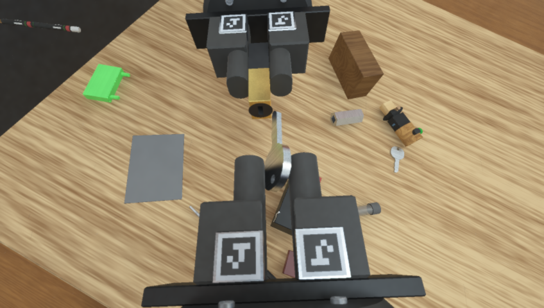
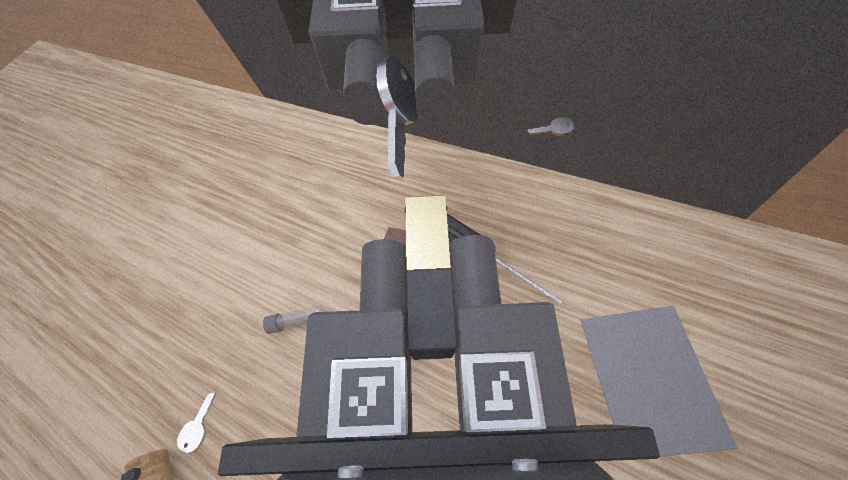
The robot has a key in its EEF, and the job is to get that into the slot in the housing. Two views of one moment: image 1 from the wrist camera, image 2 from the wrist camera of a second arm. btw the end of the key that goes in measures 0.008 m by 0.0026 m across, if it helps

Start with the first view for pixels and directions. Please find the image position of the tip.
[275, 112]

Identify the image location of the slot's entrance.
[260, 110]

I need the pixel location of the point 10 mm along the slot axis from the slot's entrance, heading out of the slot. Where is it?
[260, 125]

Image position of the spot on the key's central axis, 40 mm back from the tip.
[276, 180]

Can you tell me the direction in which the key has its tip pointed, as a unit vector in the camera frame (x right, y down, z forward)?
[0.00, -0.85, 0.53]

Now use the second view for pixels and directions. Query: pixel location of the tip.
[398, 177]

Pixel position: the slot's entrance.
[425, 209]

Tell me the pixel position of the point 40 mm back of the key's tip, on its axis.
[399, 75]

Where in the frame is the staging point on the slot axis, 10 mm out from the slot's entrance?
[424, 184]

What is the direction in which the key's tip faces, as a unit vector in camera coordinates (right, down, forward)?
[0.01, 0.95, -0.32]

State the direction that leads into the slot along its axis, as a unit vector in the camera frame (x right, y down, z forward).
[0.04, 0.90, -0.43]

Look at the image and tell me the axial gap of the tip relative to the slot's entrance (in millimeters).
7.5 mm

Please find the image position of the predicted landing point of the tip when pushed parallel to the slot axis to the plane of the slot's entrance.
[398, 198]

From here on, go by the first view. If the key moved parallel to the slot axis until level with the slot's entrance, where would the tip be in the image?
[274, 101]

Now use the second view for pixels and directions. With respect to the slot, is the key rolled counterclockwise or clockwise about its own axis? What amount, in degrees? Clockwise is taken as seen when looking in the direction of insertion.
Clockwise, 27 degrees

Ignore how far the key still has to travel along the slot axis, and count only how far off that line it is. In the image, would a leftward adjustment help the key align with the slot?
No

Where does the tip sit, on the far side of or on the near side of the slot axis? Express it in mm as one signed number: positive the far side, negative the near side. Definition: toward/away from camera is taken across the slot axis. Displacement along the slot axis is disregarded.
-7.5

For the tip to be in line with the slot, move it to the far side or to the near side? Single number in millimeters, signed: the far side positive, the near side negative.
7.5

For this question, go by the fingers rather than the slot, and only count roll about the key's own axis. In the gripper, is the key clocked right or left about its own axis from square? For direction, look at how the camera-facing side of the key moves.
Left

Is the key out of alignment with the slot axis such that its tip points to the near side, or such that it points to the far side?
Far side

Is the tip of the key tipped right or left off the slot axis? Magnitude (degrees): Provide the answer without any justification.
Left, 1 degree

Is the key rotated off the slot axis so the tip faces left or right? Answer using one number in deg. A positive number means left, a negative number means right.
1

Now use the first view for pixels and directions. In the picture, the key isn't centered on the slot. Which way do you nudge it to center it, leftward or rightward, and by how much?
Leftward, 8.1 mm
